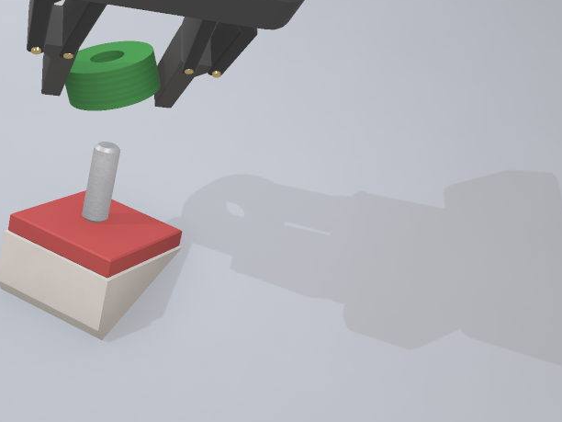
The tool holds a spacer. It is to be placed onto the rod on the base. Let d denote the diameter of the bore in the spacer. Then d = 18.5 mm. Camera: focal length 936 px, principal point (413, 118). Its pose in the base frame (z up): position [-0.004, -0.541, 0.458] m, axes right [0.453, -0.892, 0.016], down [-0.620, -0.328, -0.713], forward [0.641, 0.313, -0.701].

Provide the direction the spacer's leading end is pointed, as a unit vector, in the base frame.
[-0.26, -0.25, -0.93]
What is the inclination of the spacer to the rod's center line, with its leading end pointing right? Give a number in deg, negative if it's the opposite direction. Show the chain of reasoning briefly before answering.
Leading end at (115, 92)
20 mm back along its center line: (108, 59)
If it were straight, that would be at (121, 58)
The difference has a component of 13.6 px left
At about 1.9 px/mm, that's 13.6 / 1.9 = 7.2 mm
Its tail end leans asin(7.2 / 20) = 21° that way, so its leading end points right
Answer: 21
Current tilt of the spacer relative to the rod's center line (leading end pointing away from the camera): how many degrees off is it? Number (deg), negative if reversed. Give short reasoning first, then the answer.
If it were straight, the spacer would be seen about 73° from end-on
It's seen about 70° from end-on
Its tail end leans 73 - 70 = 3° towards the camera, so its leading end points away from the camera
Answer: 3
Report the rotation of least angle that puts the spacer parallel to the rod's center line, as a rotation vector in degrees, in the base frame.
[12, 16, -8]
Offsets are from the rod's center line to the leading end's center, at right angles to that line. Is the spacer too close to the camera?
Yes.
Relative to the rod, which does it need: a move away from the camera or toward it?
away
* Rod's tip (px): (108, 145)
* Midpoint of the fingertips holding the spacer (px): (108, 82)
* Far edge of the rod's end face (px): (108, 141)
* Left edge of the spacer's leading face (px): (69, 100)
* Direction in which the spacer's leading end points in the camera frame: [0.08, 0.91, 0.41]
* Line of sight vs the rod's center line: 70°
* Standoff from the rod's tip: 33.7 mm
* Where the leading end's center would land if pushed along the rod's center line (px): (105, 148)
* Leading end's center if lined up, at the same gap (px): (118, 89)
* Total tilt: 21°
